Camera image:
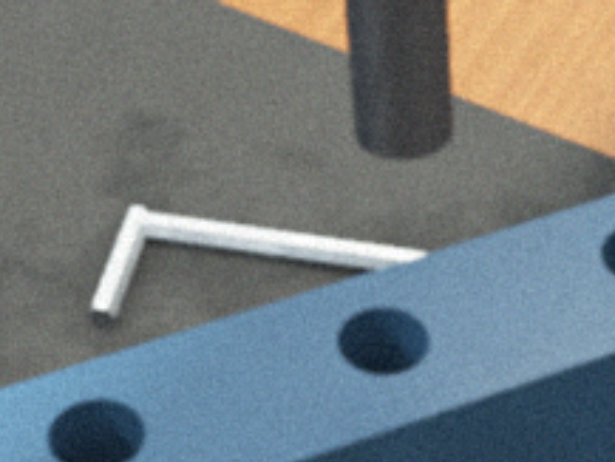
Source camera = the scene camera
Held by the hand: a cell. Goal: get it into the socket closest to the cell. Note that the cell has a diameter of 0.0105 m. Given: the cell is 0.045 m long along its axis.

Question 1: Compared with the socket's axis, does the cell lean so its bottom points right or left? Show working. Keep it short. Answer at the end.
Bottom at (404, 136)
10 mm back along its center line: (399, 47)
If it were straight, that would be at (405, 56)
The difference has a component of 6.7 px left
At about 9.82 px/mm, that's 6.7 / 9.82 = 0.7 mm
Its top leans asin(0.7 / 10) = 4° that way, so its bottom points right
So: Right

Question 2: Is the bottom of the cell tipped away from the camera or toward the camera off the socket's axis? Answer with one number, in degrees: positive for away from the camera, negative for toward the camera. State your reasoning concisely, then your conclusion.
If it were straight, the cell would be seen about 50° from end-on
It's seen about 59° from end-on
Its top leans 59 - 50 = 9° away from the camera, so its bottom points toward the camera
So: -9

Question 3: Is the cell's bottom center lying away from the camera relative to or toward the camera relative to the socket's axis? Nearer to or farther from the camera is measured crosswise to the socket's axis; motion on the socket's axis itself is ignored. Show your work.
Bottom at (404, 136), socket at (383, 340)
Gap along the axis ≈ 27.9 mm
Pushed straight in, it lands at (401, 323)
Its miss has a component of 17.5 px away from the camera
Scale that way ≈ 6.12 px/mm
Offset = 17.5 / 6.12 = 2.9 mm
So: Away

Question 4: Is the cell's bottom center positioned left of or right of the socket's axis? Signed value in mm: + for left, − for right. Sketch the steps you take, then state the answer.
Bottom at (404, 136), socket at (383, 340)
Gap along the axis ≈ 27.9 mm
Pushed straight in, it lands at (401, 323)
Its miss has a component of 18.2 px right
Scale that way ≈ 8.39 px/mm
Offset = 18.2 / 8.39 = 2.2 mm
So: -2.2

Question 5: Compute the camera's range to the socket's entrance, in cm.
21.2 cm
